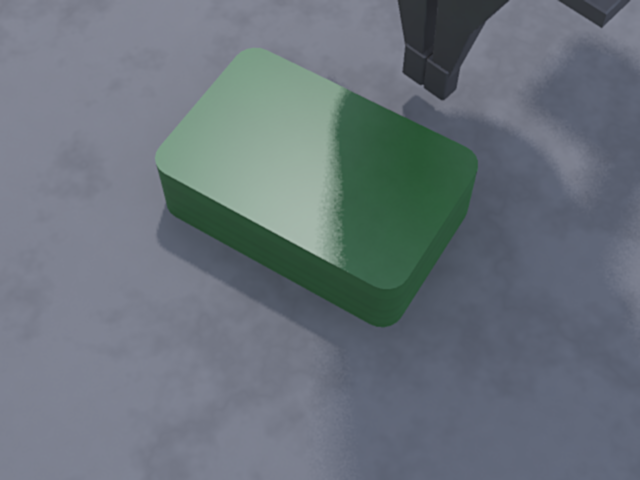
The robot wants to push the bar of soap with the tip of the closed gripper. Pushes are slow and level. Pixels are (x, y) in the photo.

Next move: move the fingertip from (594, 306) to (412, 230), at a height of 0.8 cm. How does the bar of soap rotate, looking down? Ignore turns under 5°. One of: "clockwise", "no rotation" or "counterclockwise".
no rotation
